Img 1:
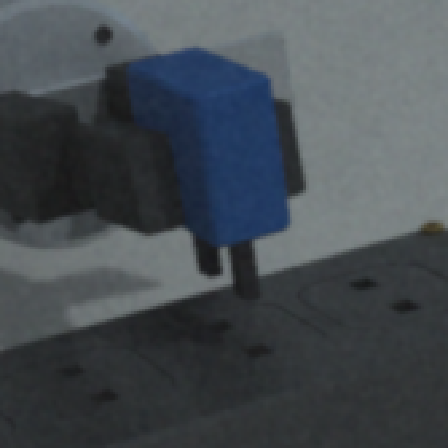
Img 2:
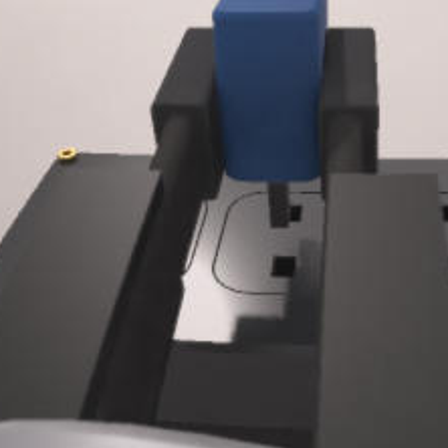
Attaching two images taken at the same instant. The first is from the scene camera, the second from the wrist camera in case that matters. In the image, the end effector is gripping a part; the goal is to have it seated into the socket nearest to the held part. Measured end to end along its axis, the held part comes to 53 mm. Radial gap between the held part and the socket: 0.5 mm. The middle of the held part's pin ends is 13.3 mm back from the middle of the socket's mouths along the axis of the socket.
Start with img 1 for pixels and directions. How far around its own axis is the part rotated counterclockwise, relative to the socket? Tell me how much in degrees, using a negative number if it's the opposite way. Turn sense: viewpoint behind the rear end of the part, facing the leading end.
0.0
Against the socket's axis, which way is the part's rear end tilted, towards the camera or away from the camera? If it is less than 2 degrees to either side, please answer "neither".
neither
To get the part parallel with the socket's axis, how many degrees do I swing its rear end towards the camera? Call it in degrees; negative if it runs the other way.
-0.1
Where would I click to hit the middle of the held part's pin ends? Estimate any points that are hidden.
[229, 285]
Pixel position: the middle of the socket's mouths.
[238, 338]
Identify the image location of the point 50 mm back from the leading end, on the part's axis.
[197, 80]
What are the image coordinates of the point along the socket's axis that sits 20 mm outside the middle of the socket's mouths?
[225, 259]
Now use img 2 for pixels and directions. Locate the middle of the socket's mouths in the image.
[287, 238]
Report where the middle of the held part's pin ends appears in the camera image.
[285, 194]
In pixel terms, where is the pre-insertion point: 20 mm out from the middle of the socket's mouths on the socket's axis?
[283, 170]
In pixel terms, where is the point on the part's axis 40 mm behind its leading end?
[277, 36]
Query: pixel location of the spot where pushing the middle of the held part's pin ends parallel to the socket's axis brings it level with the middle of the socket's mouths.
[287, 239]
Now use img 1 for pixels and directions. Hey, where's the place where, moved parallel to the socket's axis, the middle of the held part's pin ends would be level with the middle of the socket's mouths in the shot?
[237, 337]
